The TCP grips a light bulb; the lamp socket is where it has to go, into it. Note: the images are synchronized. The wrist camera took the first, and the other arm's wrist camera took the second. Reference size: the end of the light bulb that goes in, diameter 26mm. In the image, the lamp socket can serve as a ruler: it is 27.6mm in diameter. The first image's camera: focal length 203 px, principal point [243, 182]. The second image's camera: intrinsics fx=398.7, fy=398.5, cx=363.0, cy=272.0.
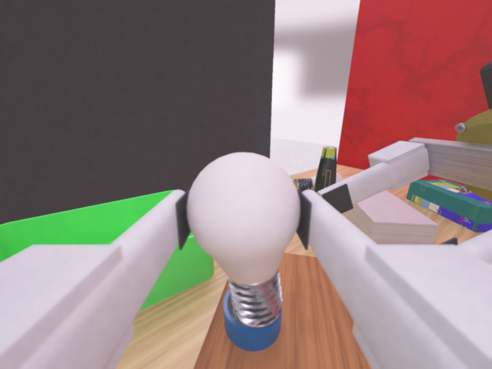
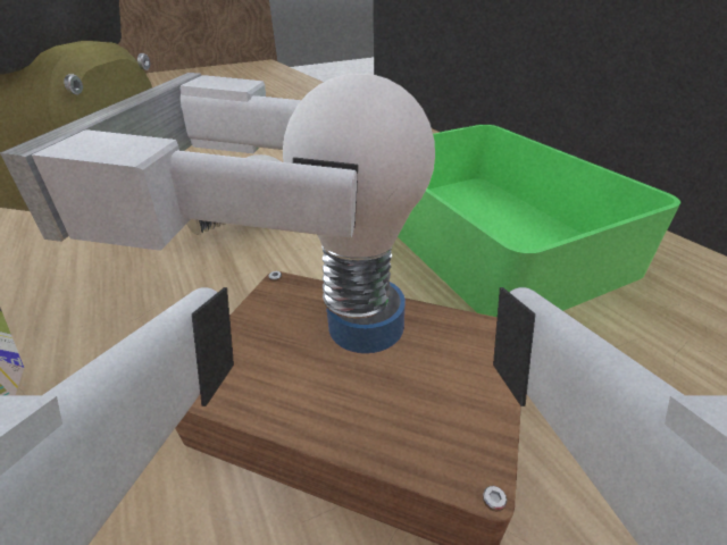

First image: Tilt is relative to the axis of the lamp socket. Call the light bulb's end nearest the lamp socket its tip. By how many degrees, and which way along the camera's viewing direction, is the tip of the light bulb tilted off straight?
2° toward the camera
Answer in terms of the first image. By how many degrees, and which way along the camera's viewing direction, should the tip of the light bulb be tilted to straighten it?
2° away from the camera
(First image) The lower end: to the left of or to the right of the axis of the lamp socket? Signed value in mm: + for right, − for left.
+2.8
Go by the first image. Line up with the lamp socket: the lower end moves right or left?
Left
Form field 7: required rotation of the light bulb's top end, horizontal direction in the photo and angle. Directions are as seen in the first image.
Right, 7°
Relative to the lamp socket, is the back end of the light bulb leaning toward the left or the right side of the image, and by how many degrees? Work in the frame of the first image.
Toward the left side, 7 degrees
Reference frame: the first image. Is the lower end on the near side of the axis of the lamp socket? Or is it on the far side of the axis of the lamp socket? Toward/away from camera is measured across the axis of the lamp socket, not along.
Near side
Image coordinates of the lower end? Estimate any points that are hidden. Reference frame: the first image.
[257, 305]
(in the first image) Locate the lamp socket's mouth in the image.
[252, 301]
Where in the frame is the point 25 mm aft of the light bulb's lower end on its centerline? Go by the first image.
[251, 265]
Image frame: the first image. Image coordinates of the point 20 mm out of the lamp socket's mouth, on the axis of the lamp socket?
[252, 272]
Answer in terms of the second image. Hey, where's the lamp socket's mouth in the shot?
[365, 300]
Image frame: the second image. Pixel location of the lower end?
[355, 300]
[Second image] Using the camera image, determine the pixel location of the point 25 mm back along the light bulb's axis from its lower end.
[357, 243]
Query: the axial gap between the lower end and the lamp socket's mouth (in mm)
1.7
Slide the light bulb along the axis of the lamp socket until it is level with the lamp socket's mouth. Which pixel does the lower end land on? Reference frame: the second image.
[356, 304]
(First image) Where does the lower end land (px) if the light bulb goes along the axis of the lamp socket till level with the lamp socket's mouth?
[257, 307]
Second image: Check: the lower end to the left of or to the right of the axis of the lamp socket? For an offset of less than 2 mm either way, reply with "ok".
Left
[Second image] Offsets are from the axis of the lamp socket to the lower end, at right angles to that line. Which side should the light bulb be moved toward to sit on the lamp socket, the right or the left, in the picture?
right
